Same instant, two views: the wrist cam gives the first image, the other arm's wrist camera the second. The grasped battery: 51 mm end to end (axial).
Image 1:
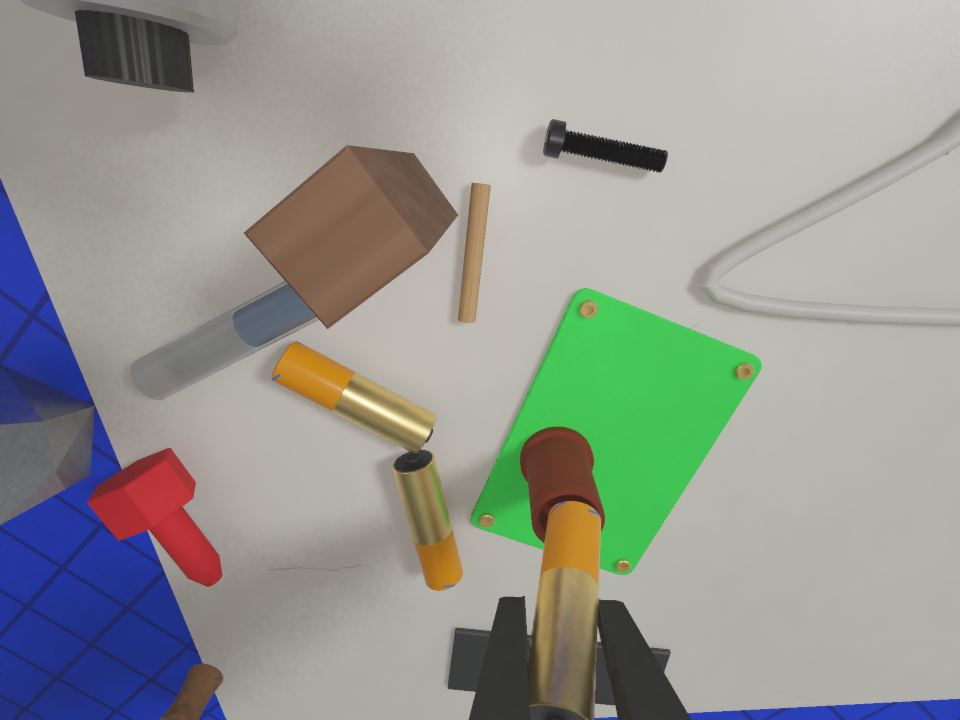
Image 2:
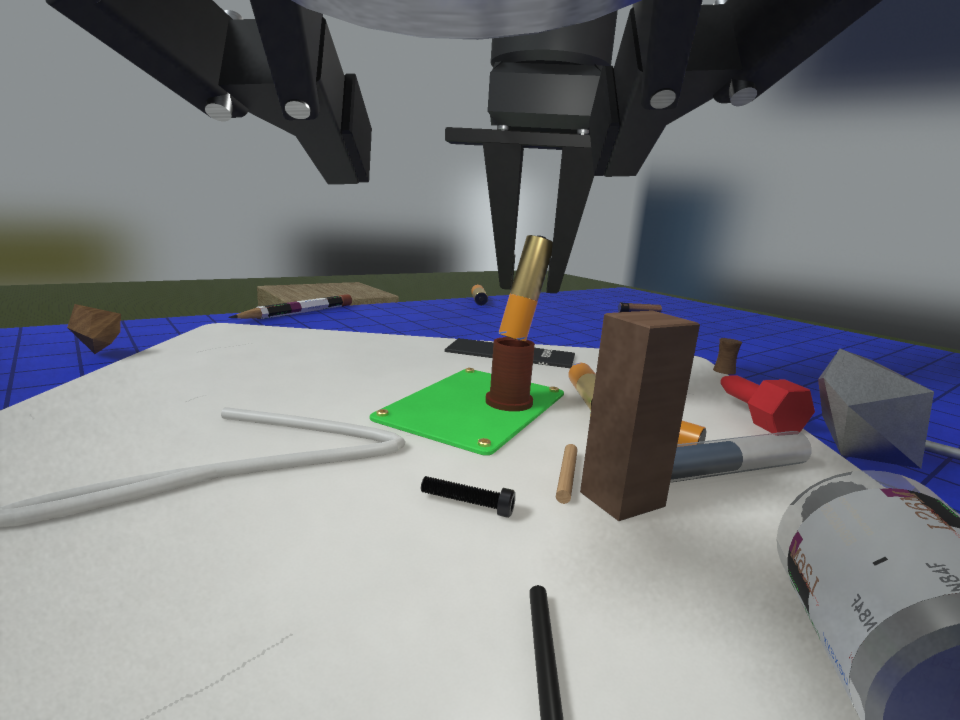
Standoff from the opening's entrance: 2.9 mm
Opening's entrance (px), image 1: (568, 520)
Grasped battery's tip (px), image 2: (511, 337)
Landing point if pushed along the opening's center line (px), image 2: (511, 343)
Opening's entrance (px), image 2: (514, 342)
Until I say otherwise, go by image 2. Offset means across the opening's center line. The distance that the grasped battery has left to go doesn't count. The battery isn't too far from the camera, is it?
No, it isn't.
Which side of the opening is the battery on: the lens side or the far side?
the lens side
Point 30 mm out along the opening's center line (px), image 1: (585, 607)
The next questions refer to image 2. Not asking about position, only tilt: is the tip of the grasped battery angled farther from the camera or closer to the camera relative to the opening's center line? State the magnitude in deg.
Closer, 12 degrees
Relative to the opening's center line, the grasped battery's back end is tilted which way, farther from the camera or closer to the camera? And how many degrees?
Farther, 12 degrees
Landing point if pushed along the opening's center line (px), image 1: (573, 511)
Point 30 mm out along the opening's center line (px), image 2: (519, 282)
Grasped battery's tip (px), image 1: (574, 518)
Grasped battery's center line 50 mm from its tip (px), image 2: (540, 239)
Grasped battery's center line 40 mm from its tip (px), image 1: (561, 669)
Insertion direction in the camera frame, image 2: [-0.07, 0.96, 0.28]
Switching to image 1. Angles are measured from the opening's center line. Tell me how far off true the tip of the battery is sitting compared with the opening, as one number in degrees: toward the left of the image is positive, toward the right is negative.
-14°
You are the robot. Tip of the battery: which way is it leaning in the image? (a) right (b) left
a
